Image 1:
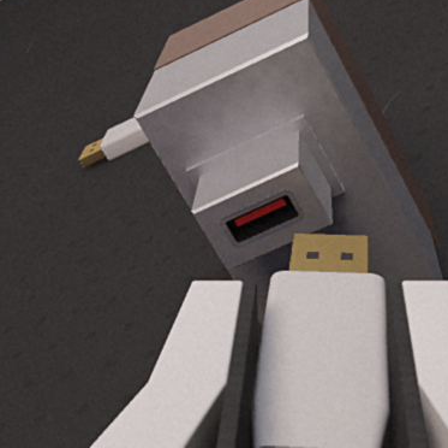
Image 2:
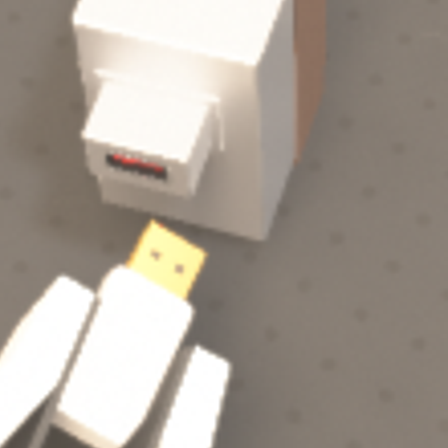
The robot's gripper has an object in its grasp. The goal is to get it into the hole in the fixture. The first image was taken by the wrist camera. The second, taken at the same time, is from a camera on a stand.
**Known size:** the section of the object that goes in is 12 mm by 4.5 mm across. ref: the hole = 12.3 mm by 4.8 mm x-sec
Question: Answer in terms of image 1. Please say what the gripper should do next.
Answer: Tilt the object's back end 4° right and 2° to the near side, pivoting on its tip. Turn it 26° counterclockwise, as seen from its back end. Move the object 11.7 mm left and 2.6 mm to the far side. Then push it straight in.

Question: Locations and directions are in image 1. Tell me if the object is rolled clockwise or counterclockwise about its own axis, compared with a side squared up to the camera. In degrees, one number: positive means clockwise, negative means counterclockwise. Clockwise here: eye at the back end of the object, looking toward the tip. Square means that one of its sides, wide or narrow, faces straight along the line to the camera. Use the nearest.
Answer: -3
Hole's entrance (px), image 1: x=262, y=219
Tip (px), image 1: x=331, y=245
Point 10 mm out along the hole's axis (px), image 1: x=259, y=252
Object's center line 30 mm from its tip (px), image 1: x=321, y=390
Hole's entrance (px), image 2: x=136, y=167
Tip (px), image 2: x=175, y=241
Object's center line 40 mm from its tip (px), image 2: x=87, y=421
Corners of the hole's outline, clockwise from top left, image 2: x=105, y=153, x=166, y=168, x=168, y=182, x=107, y=167
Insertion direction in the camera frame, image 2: [0.30, -0.78, 0.56]
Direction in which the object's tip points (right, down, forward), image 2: [0.37, -0.76, 0.54]
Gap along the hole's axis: 11.9 mm
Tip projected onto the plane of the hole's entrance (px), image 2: x=195, y=190
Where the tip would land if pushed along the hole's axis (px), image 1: x=329, y=206
